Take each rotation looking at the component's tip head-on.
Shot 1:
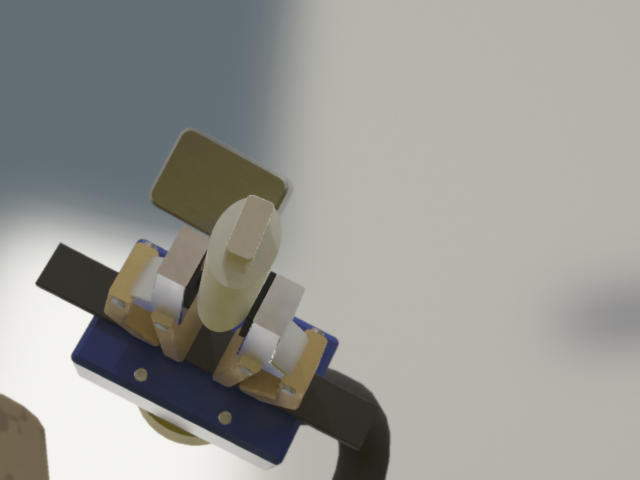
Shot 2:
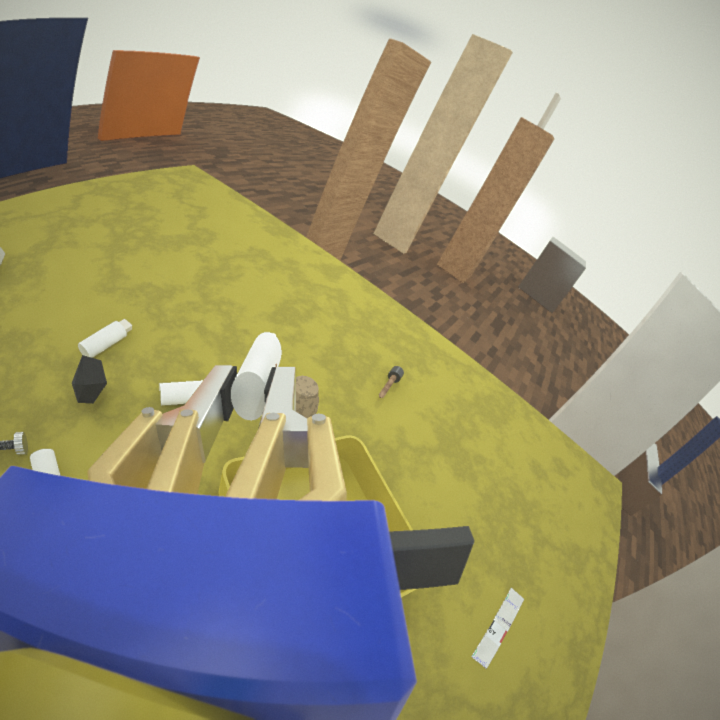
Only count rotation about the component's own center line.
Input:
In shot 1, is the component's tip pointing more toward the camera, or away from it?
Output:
Toward
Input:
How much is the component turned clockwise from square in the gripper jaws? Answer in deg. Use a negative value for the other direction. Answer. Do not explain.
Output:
-5
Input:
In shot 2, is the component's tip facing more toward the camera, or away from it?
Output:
Away
